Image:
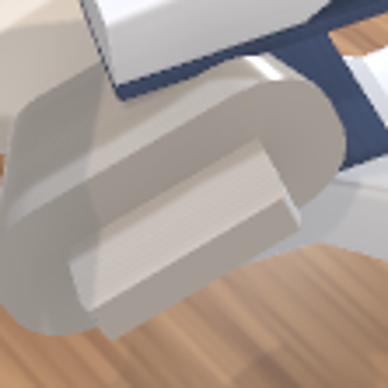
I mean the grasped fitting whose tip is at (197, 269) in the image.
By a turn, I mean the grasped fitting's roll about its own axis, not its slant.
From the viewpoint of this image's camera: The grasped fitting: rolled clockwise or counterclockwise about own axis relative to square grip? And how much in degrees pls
counterclockwise, 16 degrees

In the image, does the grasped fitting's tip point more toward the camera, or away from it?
toward
